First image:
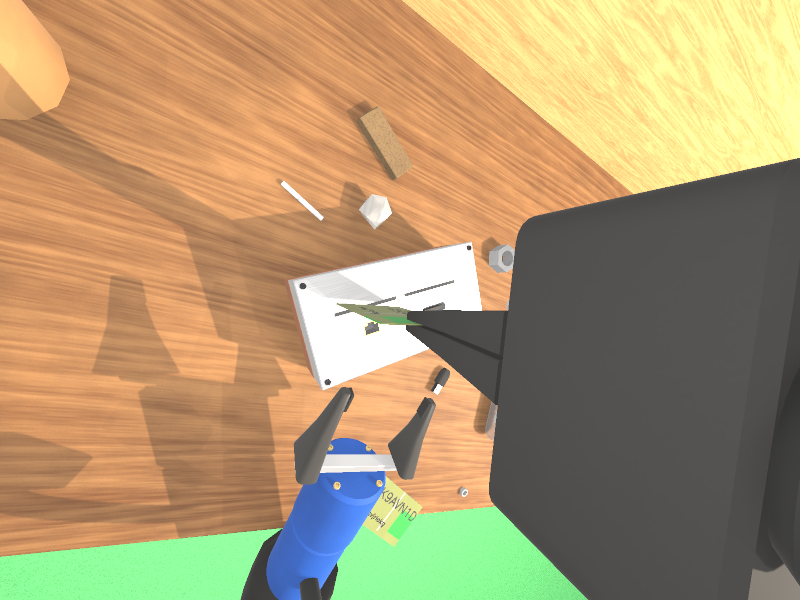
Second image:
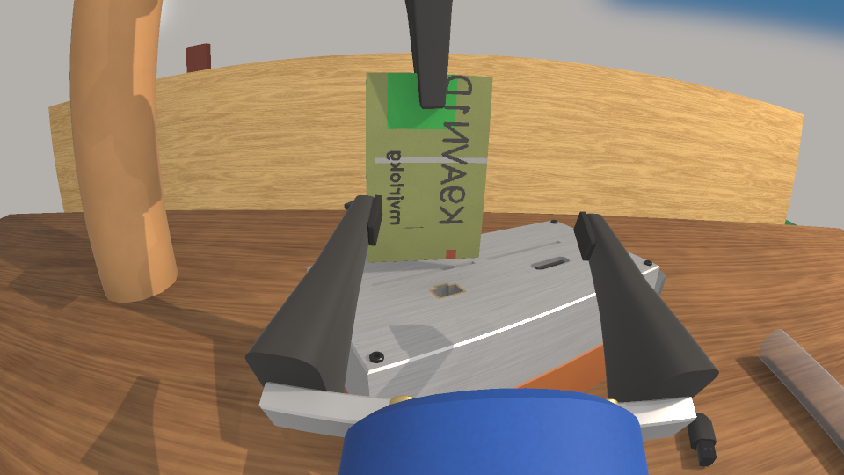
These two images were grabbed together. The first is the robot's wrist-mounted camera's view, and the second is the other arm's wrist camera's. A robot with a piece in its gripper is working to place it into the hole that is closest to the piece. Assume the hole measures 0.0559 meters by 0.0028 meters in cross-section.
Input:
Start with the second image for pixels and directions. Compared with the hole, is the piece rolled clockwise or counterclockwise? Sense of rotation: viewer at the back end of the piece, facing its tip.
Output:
Clockwise
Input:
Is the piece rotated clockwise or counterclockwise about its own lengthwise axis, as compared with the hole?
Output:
Clockwise
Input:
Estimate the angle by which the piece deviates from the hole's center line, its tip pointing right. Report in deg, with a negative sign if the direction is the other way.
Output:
-1
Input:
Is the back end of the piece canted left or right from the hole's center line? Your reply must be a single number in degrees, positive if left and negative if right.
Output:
-1
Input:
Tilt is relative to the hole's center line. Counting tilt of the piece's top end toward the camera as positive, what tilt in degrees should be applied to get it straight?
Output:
-2°
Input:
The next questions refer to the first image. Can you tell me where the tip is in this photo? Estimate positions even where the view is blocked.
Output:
x=368, y=305
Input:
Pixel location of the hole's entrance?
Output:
x=366, y=306
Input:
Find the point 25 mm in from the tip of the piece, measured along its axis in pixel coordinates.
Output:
x=381, y=309
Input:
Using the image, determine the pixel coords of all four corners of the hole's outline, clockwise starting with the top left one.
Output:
x=334, y=313, x=395, y=296, x=396, y=299, x=335, y=316
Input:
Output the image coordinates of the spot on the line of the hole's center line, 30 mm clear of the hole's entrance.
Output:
x=381, y=309
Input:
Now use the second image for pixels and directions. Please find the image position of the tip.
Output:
x=424, y=260
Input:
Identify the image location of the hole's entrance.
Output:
x=426, y=273
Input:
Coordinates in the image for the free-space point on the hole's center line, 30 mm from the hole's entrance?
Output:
x=427, y=213
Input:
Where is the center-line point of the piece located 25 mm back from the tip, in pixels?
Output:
x=426, y=210
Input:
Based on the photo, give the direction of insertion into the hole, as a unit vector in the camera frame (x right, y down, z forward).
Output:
[-0.01, 0.93, 0.36]
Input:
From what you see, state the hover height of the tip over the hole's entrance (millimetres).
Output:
6.6
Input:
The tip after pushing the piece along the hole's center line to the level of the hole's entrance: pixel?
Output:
x=424, y=272
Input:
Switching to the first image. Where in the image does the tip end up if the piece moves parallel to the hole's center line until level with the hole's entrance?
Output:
x=366, y=304
